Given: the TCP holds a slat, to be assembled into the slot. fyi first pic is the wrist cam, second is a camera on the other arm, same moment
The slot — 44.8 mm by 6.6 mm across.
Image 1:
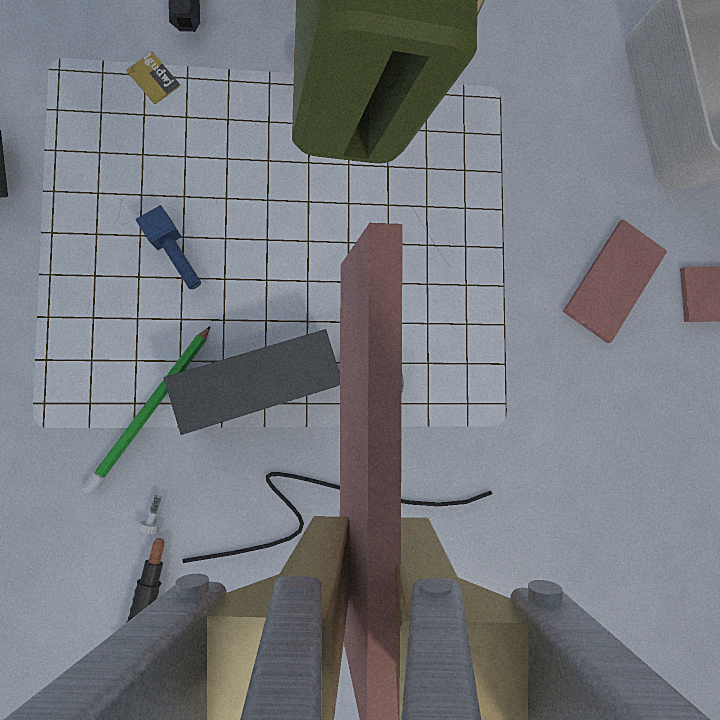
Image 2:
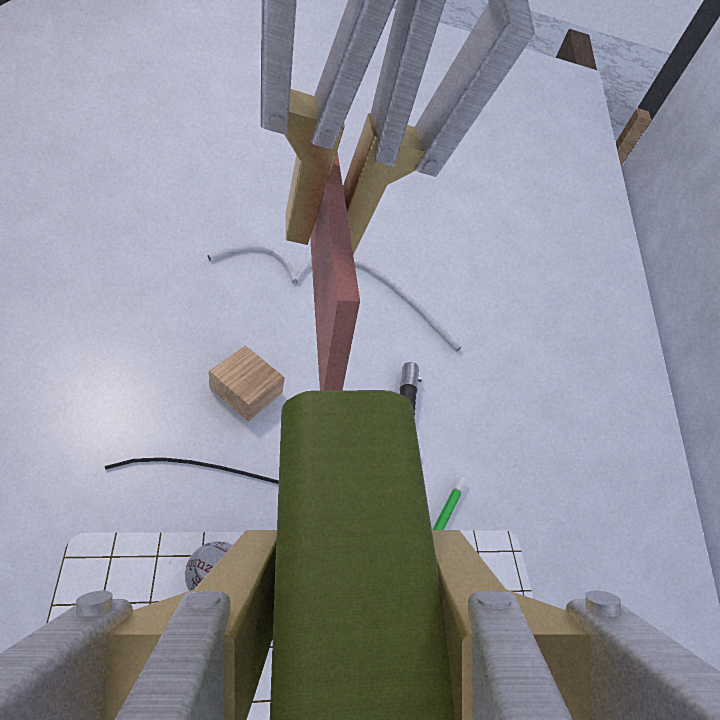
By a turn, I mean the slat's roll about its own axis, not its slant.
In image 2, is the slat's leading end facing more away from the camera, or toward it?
toward
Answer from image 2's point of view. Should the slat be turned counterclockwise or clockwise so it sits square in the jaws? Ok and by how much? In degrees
10° clockwise
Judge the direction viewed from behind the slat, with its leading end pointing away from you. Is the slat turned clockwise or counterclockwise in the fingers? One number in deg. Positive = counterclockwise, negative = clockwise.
-10
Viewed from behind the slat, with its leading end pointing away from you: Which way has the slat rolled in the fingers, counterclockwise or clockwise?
clockwise
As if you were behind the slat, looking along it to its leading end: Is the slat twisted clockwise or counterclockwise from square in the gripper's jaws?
clockwise
